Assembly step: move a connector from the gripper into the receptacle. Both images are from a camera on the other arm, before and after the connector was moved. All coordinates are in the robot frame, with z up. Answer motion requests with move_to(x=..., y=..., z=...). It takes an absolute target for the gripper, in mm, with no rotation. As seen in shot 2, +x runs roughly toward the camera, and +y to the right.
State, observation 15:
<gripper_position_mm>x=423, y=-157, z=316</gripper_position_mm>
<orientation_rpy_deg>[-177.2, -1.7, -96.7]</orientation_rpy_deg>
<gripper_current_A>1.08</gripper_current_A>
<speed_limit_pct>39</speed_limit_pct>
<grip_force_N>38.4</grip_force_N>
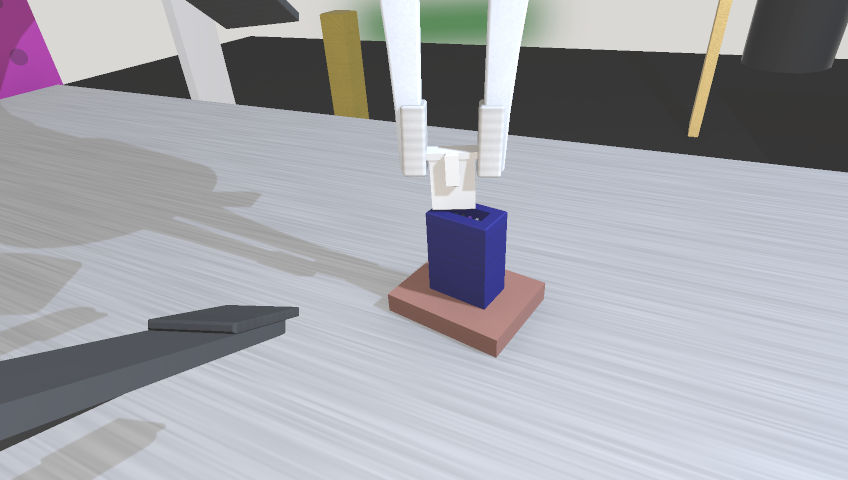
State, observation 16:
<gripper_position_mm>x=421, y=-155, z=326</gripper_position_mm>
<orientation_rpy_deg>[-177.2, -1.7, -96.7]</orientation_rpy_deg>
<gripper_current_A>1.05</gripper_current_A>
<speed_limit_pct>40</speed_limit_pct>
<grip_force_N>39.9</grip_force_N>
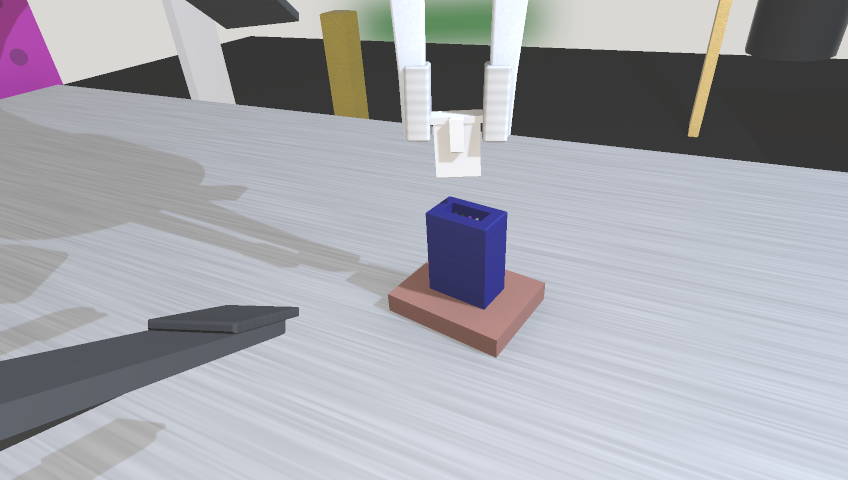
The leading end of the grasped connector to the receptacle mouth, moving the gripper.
move_to(x=425, y=-153, z=315)

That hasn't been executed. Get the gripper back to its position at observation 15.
move_to(x=423, y=-157, z=316)
